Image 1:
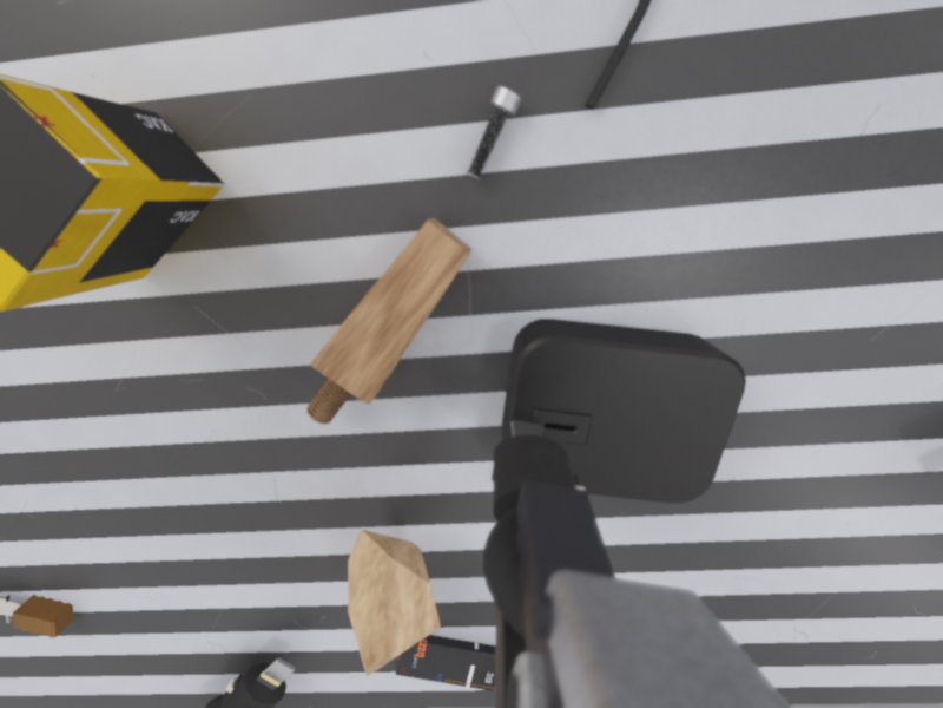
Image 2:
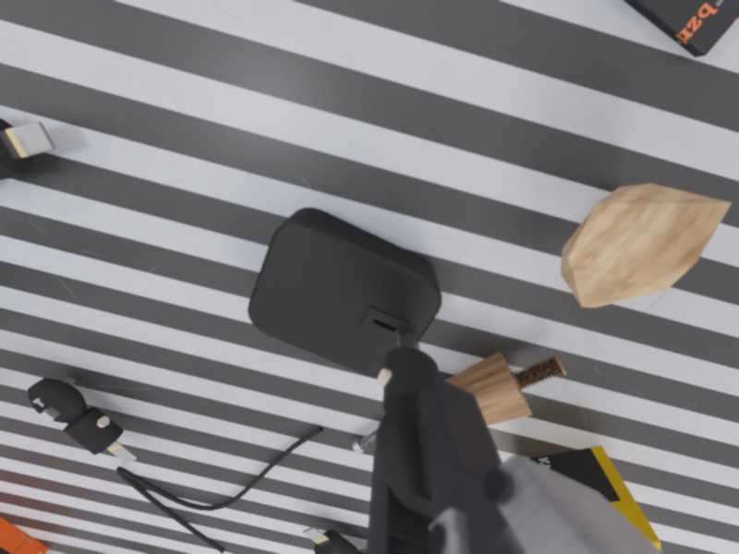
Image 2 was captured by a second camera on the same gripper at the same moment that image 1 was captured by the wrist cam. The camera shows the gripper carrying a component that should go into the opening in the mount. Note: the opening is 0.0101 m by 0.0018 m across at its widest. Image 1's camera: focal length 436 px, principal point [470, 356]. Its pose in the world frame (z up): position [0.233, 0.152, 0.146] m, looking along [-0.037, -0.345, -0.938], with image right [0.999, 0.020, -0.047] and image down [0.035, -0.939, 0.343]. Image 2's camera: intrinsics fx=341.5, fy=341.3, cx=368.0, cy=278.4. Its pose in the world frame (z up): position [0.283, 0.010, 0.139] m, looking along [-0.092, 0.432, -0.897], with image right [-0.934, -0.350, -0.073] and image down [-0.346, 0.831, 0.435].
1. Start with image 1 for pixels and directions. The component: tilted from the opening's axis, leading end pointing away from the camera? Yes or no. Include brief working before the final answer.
Leading end at [526, 424]
20 mm back along its center line: [531, 463]
If it were straight, that would be at [532, 460]
The difference has a component of 3.2 px away from the camera
At about 3.16 px/mm, that's 3.2 / 3.16 = 1.0 mm
Its back end leans asin(1.0 / 20) = 3° that way, so its leading end points toward the camera
Answer: No

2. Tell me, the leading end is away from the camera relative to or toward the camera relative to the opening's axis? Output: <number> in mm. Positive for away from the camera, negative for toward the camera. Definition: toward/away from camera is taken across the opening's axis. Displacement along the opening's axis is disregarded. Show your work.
Image 1: leading end at [526, 424], opening at [560, 428]
Image 2: leading end at [408, 339], opening at [384, 326]
Let g be the gap along the axis, d the offset away from image 1's camera, and s the offset to the right in image 1
s ≈ -10.1 mm
In image 1 it looks -3.8 mm out along the axis: 0.51 g + 0.86 d + 0.06 s = -3.8
In image 2 it looks 4.6 mm out along the axis: 0.56 g - 0.83 d - 0.05 s = 4.6
Solving: g = 1.0 mm, d = -4.3 mm
Answer: -4.3

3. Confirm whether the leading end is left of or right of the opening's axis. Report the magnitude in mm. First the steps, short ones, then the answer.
Leading end at [526, 424], opening at [560, 428]
Gap along the axis ≈ 1.0 mm
Pushed straight in, it lands at [526, 422]
Its miss has a component of 32.2 px left
Scale that way ≈ 3.18 px/mm
Offset = 32.2 / 3.18 = 10.1 mm
Answer: Left, 10.1 mm

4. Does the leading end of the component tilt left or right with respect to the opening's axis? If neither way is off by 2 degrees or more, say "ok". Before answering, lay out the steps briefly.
Leading end at [526, 424]
20 mm back along its center line: [531, 463]
If it were straight, that would be at [532, 460]
The difference has a component of 1.3 px left
At about 3.69 px/mm, that's 1.3 / 3.69 = 0.4 mm
Its back end leans asin(0.4 / 20) = 1° that way, so its leading end points right
Answer: ok

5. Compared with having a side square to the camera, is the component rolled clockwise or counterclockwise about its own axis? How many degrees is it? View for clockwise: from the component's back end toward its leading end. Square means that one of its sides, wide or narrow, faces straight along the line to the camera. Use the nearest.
Clockwise, 18 degrees

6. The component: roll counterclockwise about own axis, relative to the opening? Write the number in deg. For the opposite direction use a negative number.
-3
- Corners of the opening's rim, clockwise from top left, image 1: [545, 424], [576, 427], [575, 432], [544, 429]
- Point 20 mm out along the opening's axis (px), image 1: [571, 464]
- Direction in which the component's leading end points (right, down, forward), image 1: [0.05, -0.39, 0.92]
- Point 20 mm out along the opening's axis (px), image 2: [383, 358]
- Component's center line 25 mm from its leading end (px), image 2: [412, 380]
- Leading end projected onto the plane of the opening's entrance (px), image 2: [408, 338]
